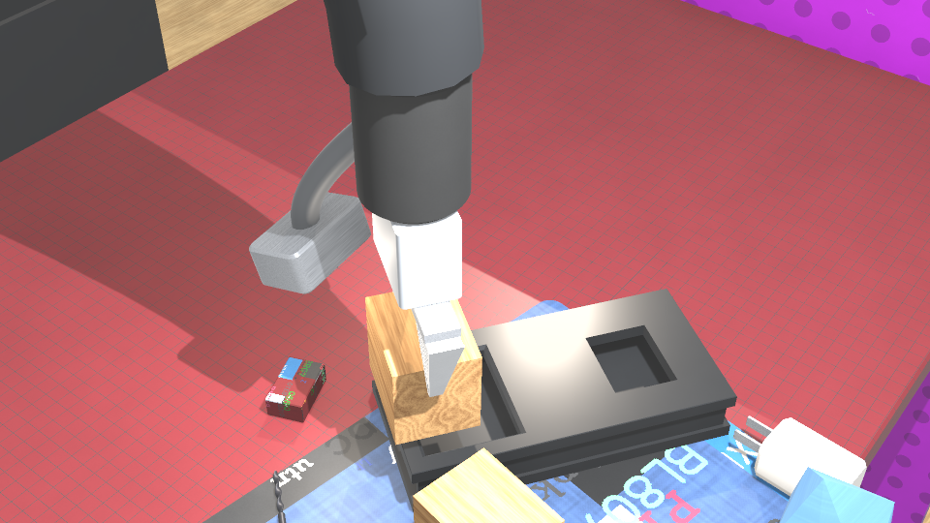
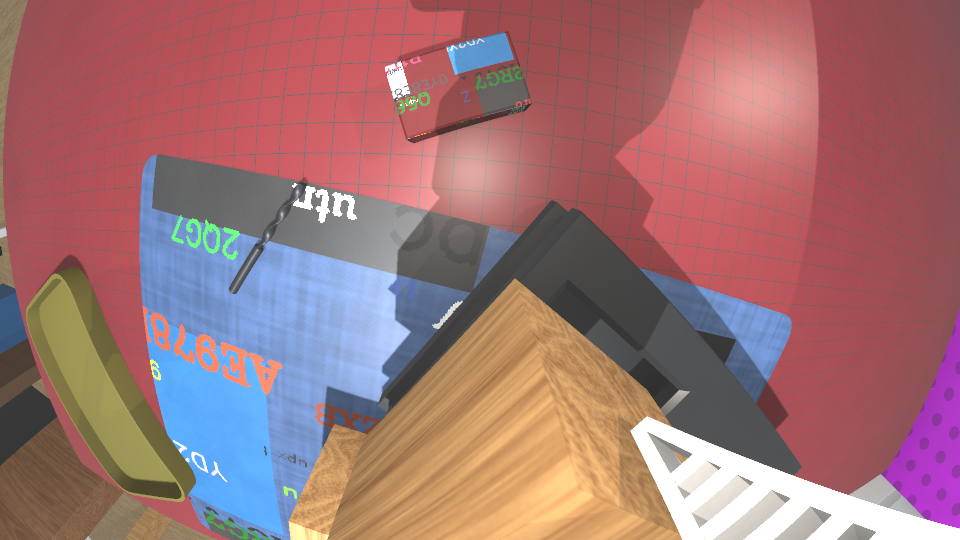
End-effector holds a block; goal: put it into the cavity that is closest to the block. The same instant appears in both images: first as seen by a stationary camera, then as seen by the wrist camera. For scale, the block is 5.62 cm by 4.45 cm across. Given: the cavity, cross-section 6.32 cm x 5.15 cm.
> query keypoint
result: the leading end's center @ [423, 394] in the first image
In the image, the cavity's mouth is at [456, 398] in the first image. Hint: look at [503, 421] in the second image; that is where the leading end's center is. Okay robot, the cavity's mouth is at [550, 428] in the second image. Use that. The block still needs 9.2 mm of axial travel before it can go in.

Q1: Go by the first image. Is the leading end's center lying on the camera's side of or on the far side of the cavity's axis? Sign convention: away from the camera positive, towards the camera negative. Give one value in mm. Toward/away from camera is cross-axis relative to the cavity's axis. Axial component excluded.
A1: -5.5
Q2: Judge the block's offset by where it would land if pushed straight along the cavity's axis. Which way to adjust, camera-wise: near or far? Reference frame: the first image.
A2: Far.
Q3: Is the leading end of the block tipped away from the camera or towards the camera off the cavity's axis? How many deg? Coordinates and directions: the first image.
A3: 1 degree away
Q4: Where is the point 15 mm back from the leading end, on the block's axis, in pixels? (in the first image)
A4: [423, 375]
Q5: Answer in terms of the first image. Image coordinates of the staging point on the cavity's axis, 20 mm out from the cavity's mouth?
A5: [456, 372]
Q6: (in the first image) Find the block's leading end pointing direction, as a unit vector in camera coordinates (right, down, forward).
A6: [-0.01, 0.74, 0.68]
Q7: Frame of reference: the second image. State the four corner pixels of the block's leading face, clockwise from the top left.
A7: [514, 278], [646, 389], [494, 509], [364, 437]
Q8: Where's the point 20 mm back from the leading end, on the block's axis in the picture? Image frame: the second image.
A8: [509, 485]
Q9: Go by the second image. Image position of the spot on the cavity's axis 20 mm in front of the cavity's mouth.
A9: [565, 480]
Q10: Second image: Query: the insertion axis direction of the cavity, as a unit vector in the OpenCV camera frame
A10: [-0.02, -0.26, 0.96]
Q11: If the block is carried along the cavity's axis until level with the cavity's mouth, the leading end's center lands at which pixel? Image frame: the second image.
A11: [500, 399]
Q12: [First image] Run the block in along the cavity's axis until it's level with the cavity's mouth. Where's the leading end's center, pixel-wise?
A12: [424, 406]
